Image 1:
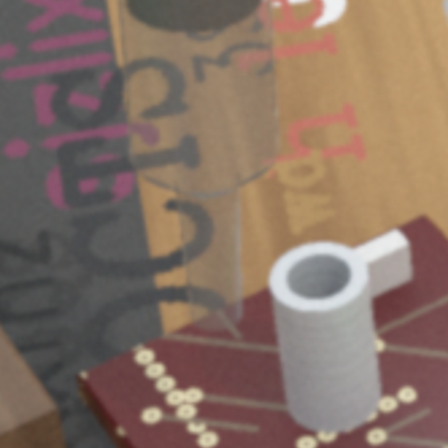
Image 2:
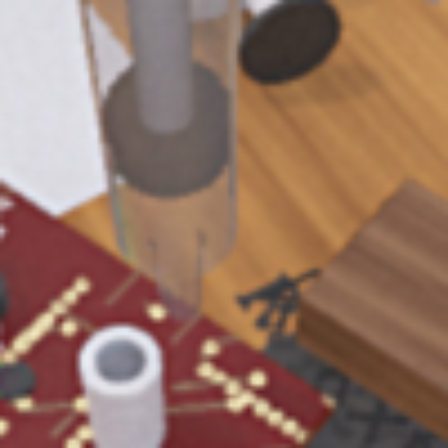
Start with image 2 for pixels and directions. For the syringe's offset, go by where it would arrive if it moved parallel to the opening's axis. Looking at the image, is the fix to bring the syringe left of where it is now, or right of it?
The fix is to bring it left.
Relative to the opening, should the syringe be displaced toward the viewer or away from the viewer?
Toward the viewer
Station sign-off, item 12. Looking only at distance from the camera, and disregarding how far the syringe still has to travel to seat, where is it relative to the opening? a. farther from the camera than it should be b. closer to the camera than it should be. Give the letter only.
a
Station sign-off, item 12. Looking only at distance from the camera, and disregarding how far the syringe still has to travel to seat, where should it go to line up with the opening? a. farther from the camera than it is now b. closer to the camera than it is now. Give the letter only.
b
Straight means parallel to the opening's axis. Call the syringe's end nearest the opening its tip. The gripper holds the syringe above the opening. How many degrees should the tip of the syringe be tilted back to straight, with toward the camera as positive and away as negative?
+8°
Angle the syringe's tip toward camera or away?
toward
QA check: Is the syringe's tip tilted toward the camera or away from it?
The tip is tilted 8° away from the camera.
